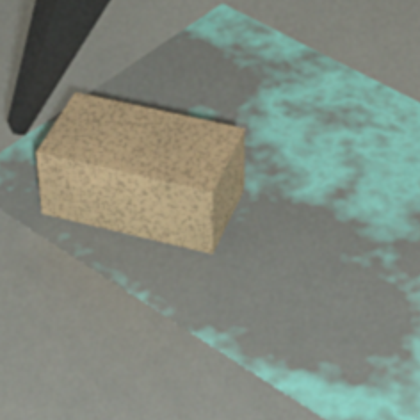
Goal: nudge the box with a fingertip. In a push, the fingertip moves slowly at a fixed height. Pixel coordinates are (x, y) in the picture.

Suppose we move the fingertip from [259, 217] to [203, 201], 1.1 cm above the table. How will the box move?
It slides along with almost no turn.
